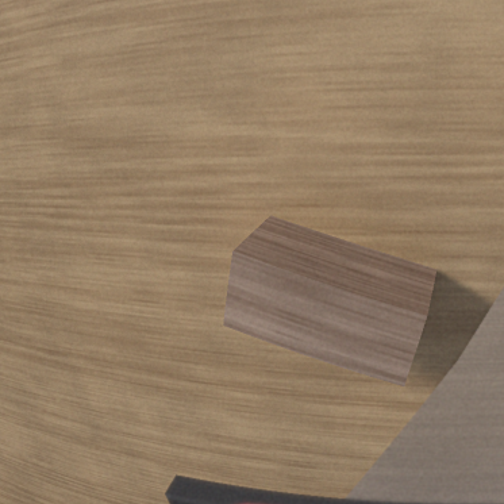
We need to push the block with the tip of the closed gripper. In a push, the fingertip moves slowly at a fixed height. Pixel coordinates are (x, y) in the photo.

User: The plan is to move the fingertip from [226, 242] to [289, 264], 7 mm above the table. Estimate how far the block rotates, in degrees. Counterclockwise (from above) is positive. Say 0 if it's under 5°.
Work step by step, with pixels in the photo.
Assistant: In the photo, it goes mostly right.
The center of mass is at [332, 297]. Projected to the push's height, it's at [340, 282].
The push's line passes through the center of mass.
Pushing right, through the center of mass, slides it with almost no turn.
Answer: 0
